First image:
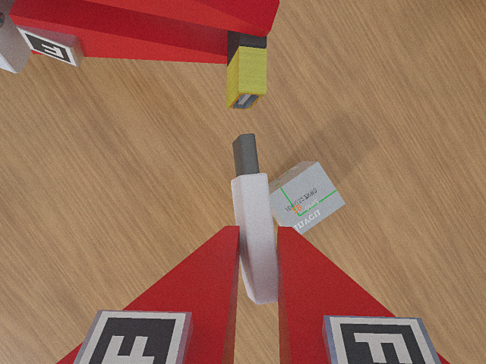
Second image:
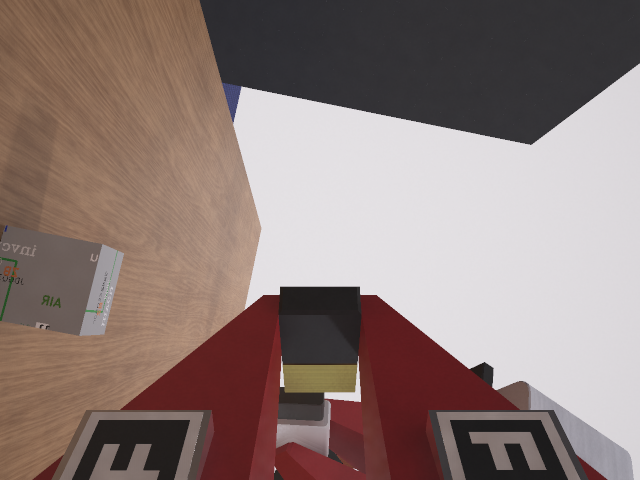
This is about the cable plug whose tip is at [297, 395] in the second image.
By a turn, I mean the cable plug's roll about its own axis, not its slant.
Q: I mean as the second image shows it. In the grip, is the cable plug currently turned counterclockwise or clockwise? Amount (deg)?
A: 13 degrees counterclockwise

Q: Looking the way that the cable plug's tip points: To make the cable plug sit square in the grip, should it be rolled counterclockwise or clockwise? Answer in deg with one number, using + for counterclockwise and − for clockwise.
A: 13

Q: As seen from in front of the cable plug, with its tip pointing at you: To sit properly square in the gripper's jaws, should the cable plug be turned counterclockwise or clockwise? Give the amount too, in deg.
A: 13 degrees clockwise
